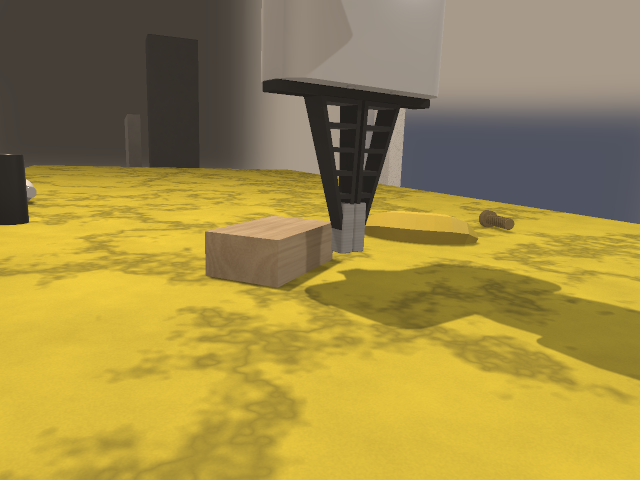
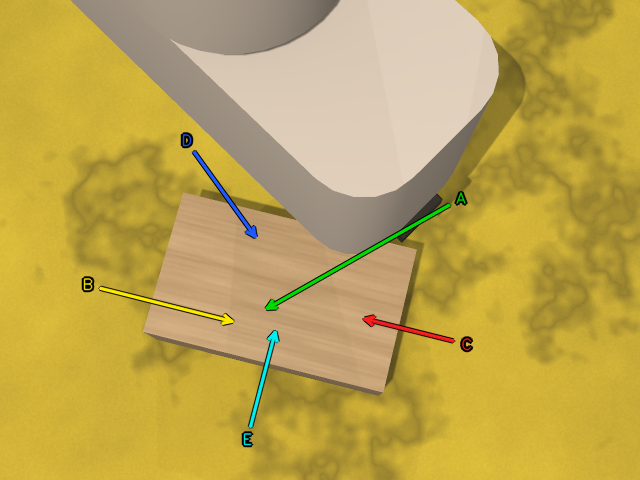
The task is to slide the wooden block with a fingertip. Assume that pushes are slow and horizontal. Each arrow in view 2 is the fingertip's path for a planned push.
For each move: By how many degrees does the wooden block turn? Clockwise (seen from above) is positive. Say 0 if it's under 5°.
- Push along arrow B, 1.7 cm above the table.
-18
